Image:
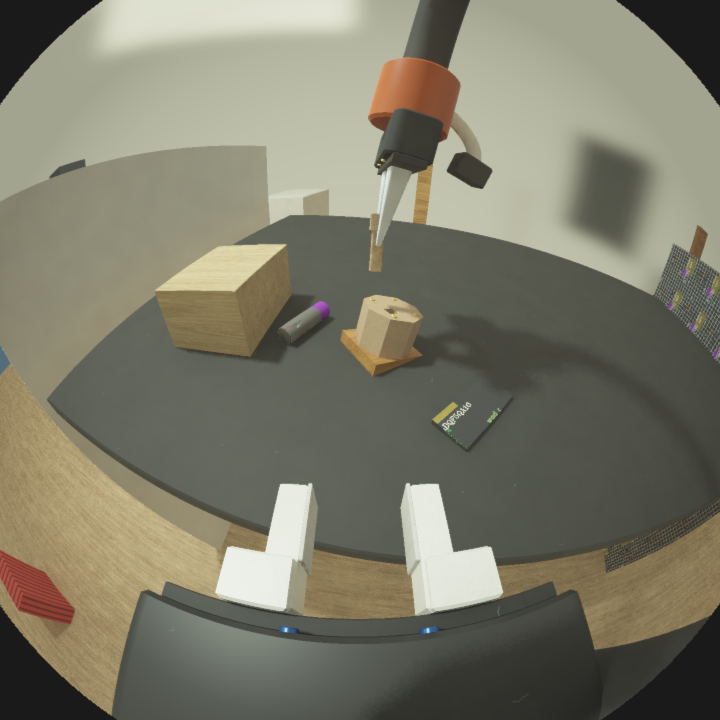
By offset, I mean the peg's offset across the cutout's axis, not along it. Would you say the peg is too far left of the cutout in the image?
Yes
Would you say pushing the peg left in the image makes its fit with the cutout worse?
Yes
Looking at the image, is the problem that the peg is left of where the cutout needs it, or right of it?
It's left of it.
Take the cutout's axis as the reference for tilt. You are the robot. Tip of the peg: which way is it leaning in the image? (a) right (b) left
a
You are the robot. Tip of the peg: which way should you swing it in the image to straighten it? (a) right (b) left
b
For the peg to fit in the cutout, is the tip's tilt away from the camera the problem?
No
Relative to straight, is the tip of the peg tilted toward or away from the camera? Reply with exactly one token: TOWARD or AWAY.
TOWARD
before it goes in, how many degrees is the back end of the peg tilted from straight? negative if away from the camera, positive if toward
-5°
